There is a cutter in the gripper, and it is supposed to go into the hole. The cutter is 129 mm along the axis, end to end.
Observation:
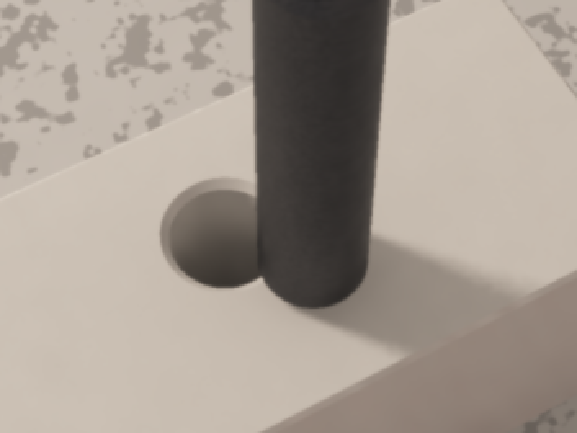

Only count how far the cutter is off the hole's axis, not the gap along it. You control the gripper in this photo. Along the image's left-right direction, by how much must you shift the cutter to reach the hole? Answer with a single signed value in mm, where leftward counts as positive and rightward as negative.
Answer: +9.5 mm

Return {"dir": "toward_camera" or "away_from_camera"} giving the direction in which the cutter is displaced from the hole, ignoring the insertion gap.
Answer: {"dir": "toward_camera"}

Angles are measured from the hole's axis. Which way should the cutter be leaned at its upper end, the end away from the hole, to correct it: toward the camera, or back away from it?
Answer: Back away from it
